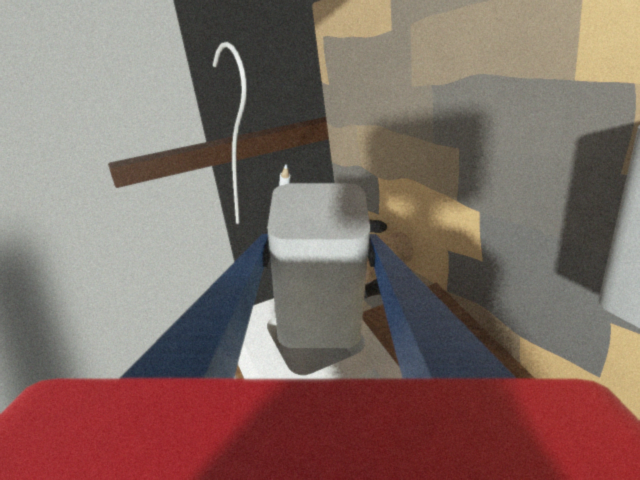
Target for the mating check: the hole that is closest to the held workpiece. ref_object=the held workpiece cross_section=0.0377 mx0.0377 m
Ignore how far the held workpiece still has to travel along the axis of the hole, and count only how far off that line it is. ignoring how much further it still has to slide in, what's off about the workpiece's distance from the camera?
it's too far

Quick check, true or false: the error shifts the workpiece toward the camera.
False

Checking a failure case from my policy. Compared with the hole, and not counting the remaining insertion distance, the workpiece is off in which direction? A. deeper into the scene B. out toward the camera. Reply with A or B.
A

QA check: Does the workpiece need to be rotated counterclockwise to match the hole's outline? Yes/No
Yes

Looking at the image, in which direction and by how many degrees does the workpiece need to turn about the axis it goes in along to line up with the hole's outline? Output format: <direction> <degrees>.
counterclockwise 27

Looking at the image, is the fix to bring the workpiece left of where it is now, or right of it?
The fix is to bring it left.

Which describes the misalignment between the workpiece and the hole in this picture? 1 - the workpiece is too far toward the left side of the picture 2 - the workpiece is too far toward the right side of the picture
2
